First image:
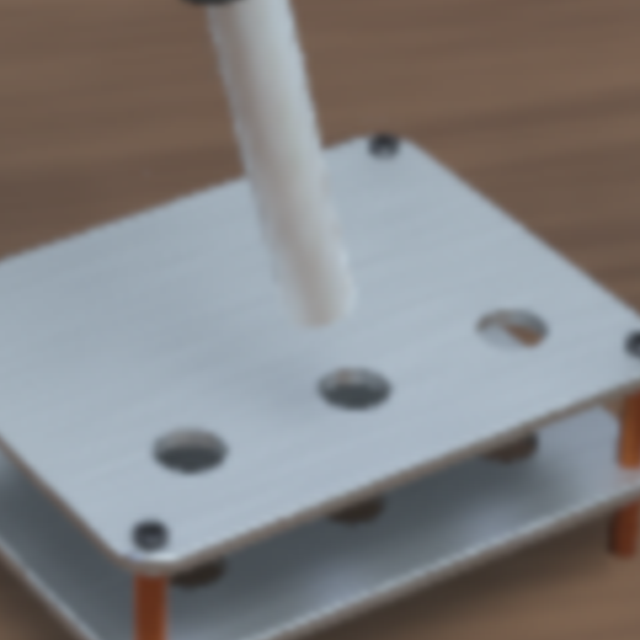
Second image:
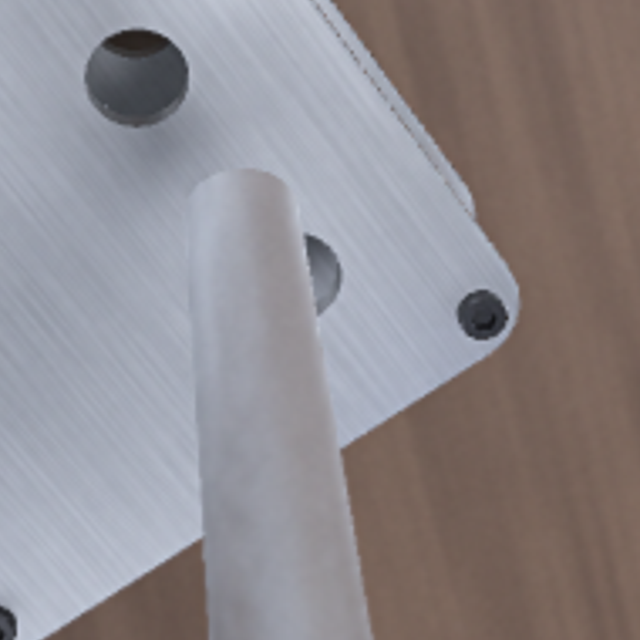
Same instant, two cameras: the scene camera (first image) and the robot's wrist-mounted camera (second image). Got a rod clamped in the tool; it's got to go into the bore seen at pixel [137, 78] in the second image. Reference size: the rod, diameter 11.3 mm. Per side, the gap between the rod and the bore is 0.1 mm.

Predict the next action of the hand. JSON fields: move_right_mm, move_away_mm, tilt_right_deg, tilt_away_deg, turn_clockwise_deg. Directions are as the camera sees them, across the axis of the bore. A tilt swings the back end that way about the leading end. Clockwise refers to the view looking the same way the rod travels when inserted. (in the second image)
{"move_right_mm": -9.2, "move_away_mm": -6.9, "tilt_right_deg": 1, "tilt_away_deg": -12, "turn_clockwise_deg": 0}
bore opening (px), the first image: [354, 388]
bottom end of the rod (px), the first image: [318, 306]
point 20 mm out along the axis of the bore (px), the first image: [358, 280]
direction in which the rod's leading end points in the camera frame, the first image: [0.23, 0.77, 0.59]
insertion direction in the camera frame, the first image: [0.01, 0.78, 0.62]
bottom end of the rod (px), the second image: [241, 215]
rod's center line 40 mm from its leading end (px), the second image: [281, 559]
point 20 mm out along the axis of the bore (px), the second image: [139, 152]
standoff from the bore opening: 2.2 cm
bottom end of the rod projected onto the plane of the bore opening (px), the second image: [226, 127]
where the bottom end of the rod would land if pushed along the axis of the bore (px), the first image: [314, 425]
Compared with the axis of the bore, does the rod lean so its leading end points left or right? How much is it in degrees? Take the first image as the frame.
right, 13 degrees
